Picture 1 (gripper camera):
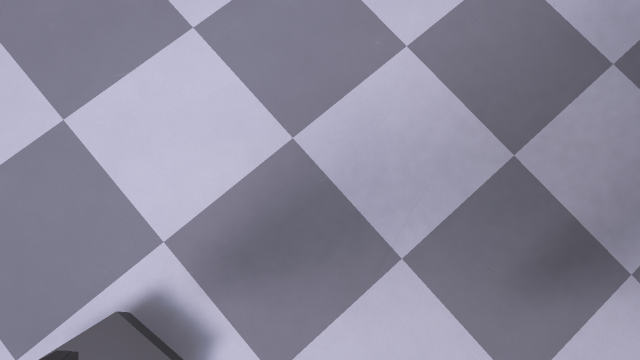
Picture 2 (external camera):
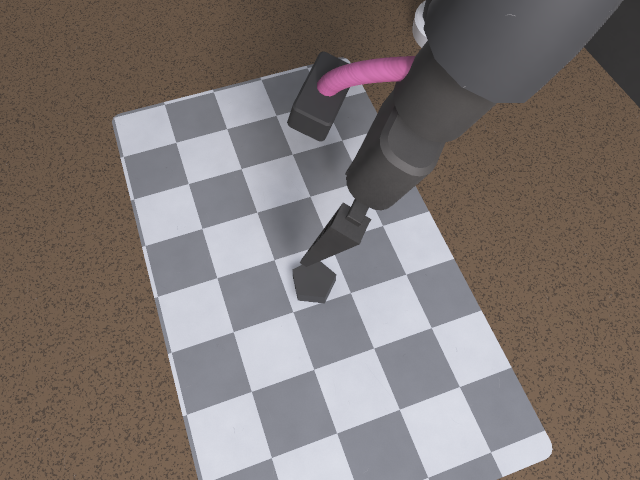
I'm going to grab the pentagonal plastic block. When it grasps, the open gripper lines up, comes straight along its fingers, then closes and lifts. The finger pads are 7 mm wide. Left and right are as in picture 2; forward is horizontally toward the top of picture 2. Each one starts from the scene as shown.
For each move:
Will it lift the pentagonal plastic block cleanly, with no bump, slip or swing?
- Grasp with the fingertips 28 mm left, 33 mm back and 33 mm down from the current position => No.
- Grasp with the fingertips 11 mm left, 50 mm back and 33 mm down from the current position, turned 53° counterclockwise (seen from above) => Yes.
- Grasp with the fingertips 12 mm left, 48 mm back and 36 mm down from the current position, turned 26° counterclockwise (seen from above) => Yes.
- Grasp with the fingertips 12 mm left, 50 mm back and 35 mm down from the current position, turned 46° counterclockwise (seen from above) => Yes.
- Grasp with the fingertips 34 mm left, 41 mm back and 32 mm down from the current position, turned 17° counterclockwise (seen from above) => No.
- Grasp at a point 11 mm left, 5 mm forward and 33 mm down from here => No.
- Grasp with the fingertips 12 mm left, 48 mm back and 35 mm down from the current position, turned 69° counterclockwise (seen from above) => Yes.
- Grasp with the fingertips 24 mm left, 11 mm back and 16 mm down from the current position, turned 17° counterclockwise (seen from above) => No.
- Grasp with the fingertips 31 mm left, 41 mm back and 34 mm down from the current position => No.
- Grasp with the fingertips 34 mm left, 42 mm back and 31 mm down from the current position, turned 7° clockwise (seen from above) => No.
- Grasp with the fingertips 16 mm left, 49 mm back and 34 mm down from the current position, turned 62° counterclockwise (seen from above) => Yes.
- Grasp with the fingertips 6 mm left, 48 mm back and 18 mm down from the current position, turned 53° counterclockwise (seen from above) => No.
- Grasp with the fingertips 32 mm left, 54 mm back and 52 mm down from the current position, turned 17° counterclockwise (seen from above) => No.
